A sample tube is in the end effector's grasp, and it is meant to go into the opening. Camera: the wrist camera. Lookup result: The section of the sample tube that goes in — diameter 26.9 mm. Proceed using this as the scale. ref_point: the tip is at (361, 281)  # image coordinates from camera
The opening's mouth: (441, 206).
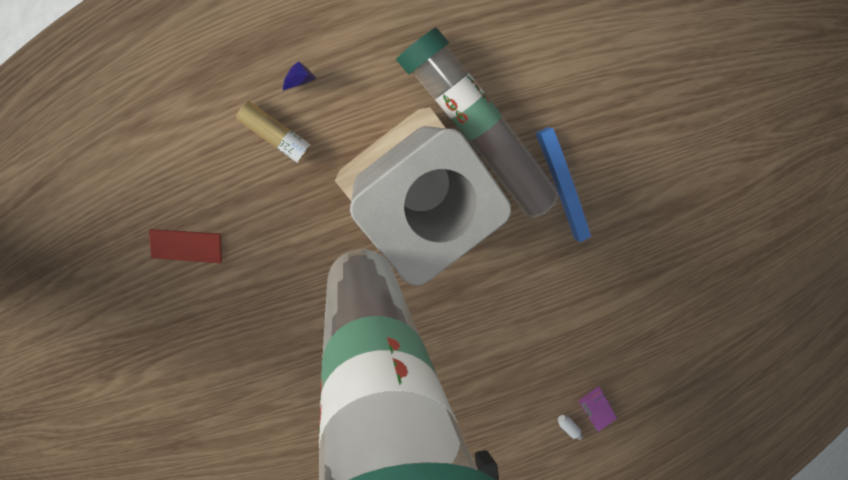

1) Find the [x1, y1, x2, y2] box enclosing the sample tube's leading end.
[331, 252, 391, 308]
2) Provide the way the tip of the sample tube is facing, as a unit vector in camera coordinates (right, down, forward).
[-0.18, -0.24, 0.96]
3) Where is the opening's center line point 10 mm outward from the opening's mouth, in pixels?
(446, 211)
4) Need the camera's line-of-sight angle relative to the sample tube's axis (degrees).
18.9
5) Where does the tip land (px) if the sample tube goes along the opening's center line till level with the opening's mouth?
(361, 279)
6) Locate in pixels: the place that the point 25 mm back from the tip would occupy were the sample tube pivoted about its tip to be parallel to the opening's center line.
(361, 307)
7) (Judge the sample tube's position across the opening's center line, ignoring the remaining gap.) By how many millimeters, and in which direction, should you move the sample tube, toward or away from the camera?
19.1 mm toward the camera
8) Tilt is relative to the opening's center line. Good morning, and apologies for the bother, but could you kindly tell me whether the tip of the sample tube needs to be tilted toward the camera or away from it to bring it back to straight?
Toward
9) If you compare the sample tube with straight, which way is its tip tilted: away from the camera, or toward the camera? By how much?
Away from the camera, 1.8 degrees
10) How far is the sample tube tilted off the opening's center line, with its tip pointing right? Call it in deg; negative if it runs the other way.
-3.6
